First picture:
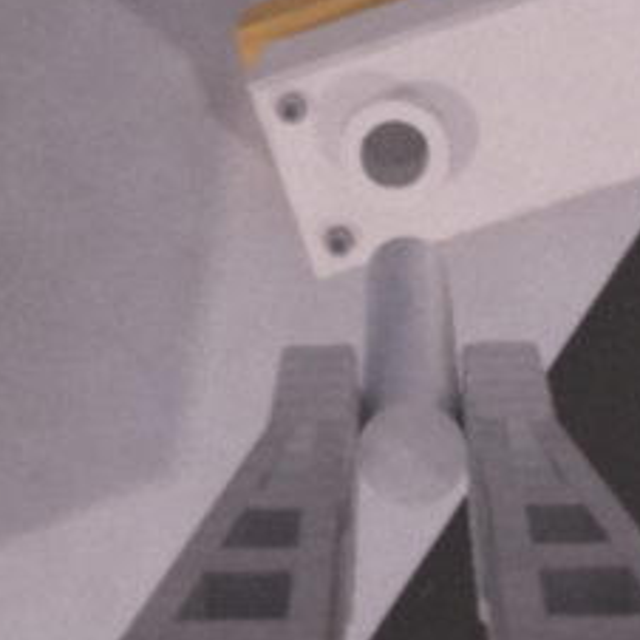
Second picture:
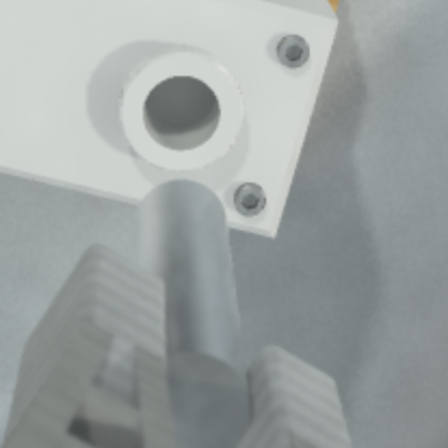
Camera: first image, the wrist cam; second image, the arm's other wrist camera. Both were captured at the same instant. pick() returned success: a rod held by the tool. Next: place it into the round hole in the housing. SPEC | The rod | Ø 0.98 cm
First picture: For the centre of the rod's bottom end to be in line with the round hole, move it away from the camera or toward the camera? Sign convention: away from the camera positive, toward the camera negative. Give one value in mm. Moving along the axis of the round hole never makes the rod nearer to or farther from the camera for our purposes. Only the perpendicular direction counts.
-0.6
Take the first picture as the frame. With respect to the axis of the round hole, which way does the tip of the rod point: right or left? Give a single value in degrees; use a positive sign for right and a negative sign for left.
0.0
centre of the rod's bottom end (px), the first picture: [406, 275]
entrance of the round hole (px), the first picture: [394, 154]
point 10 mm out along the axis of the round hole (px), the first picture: [394, 177]
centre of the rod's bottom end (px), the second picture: [180, 223]
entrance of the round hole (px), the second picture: [181, 113]
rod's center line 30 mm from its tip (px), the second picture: [185, 363]
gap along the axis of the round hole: 42.2 mm
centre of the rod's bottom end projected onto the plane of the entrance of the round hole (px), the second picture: [175, 105]
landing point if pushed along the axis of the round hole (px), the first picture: [403, 158]
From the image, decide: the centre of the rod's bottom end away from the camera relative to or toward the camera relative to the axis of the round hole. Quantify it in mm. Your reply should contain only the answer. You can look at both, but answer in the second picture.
toward, 1.2 mm
